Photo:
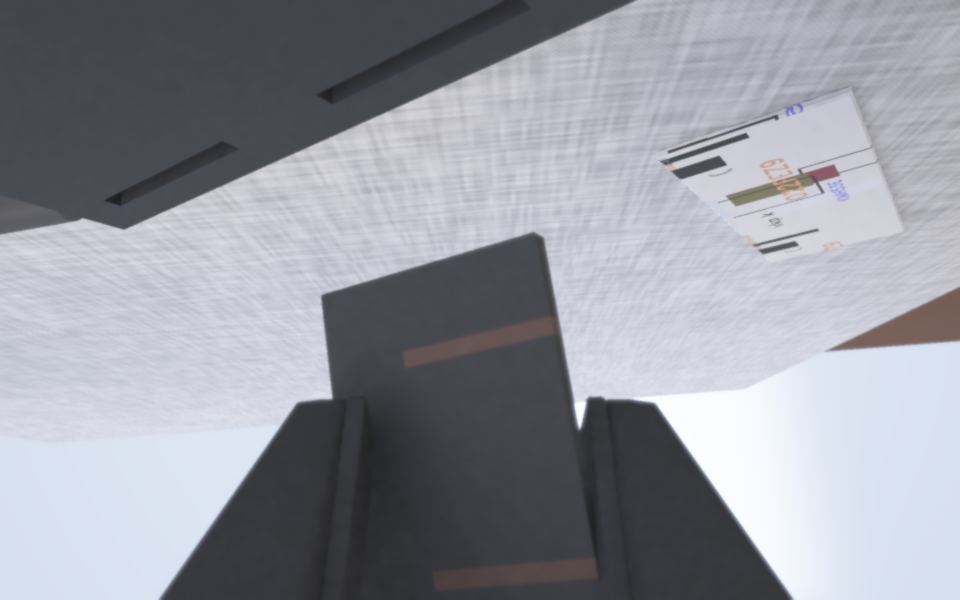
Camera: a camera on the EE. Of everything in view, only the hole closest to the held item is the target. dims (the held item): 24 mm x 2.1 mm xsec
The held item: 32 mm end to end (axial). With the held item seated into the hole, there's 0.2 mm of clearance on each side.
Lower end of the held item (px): (425, 266)
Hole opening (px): (415, 55)
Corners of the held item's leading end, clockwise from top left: (320, 294), (534, 230), (543, 235), (333, 296)
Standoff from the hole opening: 19.4 mm
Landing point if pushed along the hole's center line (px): (416, 90)
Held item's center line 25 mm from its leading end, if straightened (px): (440, 538)
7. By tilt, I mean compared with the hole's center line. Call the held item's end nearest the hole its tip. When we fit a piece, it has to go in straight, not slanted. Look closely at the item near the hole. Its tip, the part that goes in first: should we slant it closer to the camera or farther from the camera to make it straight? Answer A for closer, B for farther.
B
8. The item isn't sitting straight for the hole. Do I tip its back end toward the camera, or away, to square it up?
Toward
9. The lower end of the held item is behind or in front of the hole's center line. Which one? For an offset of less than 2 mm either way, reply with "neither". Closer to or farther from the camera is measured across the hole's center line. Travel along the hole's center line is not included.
Behind
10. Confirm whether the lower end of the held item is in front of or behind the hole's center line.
Behind
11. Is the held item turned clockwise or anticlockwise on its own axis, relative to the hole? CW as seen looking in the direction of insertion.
Clockwise
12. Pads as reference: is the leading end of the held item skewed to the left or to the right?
Left
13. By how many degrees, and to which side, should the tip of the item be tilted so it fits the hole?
5° to the right
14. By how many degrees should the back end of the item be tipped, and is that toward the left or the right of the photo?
5°, toward the left.
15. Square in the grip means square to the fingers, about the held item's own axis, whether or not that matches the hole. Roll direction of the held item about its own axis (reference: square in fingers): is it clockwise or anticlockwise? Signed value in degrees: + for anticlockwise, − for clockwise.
27
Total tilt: 6 degrees
